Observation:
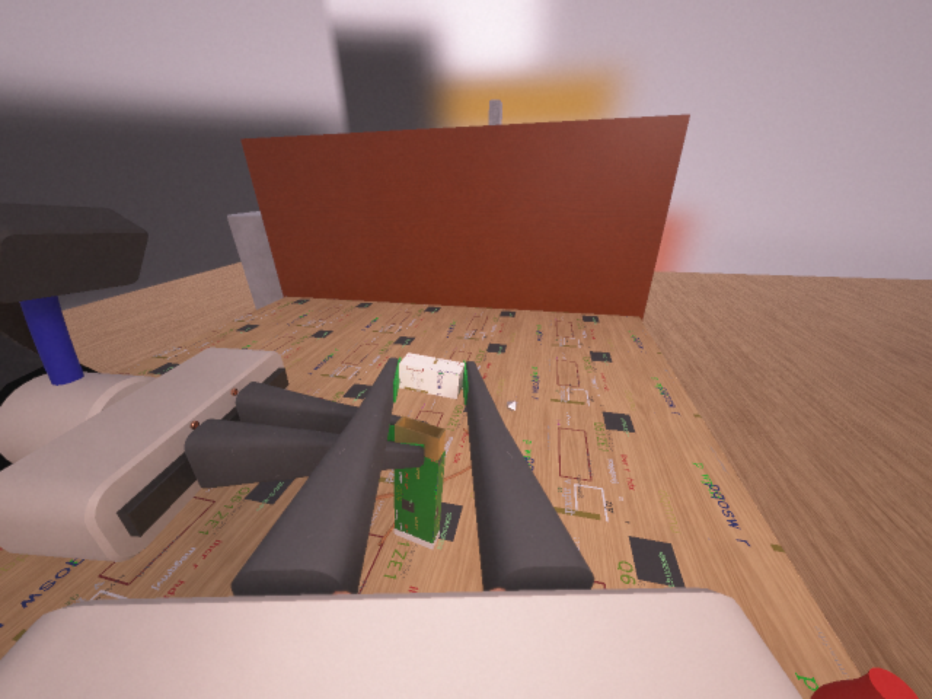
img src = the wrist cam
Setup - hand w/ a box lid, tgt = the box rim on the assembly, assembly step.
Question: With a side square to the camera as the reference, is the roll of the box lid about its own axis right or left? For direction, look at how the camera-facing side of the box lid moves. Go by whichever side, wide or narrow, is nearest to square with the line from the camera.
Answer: left
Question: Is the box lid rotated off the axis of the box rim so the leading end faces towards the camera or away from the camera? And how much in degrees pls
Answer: 0 degrees
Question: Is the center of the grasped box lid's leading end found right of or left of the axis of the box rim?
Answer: right
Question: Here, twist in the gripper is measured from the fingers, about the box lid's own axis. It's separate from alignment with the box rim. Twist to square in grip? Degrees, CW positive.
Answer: -16°
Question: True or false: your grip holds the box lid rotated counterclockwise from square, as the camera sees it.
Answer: False
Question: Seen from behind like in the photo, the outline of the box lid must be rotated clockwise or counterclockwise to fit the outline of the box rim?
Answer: clockwise
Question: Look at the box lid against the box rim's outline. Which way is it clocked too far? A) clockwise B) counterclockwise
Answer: B
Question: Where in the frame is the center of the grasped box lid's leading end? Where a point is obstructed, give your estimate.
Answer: x=431, y=387
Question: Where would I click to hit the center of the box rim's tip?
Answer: x=420, y=427
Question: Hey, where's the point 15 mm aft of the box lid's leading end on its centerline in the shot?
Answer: x=432, y=364
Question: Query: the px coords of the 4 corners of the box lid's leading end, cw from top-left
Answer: x=407, y=376, x=462, y=386, x=457, y=399, x=399, y=388
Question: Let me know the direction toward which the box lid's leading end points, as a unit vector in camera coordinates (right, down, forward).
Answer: [-0.09, 0.88, 0.47]
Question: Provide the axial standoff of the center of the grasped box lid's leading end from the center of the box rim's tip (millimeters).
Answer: 27.7 mm
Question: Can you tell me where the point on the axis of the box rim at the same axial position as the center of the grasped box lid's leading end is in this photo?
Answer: x=421, y=388
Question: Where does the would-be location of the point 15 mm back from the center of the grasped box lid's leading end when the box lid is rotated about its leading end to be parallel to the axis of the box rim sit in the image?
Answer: x=432, y=364
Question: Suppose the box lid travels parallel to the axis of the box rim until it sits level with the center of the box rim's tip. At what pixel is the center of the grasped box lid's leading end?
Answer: x=429, y=425
